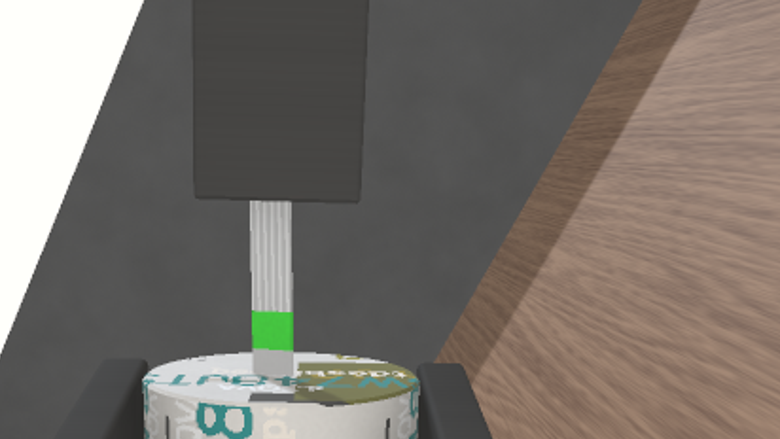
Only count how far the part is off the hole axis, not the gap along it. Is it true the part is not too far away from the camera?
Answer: No

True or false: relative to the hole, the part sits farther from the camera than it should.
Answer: True

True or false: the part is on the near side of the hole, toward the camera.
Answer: False

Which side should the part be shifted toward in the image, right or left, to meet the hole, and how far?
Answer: Left, 6.2 mm

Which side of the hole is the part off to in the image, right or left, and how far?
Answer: Right, 6.2 mm
